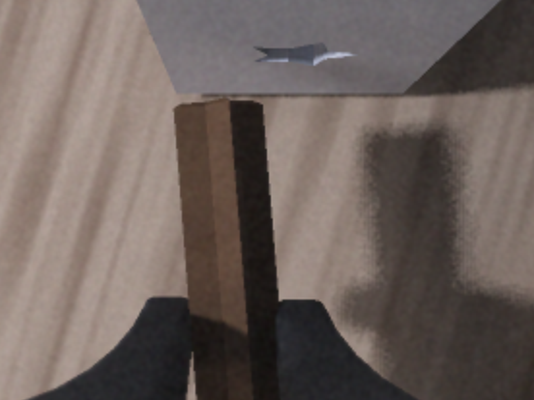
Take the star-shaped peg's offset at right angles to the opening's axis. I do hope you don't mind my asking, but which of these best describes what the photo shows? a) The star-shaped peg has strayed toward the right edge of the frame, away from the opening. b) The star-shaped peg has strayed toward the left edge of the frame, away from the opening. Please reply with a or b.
b
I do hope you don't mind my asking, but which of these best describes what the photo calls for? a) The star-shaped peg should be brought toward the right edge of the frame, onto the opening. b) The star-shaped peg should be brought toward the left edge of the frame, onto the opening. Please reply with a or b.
a
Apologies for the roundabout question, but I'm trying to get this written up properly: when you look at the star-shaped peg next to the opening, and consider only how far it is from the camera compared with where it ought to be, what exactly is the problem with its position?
It's too close to the camera
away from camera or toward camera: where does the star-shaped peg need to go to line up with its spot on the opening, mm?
away from camera, 4.8 mm
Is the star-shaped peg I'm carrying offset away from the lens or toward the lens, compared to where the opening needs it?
It's offset toward the lens.
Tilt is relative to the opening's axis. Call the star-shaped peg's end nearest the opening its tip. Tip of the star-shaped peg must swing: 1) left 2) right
2
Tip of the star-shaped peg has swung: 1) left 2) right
1
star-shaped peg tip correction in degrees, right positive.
5.3
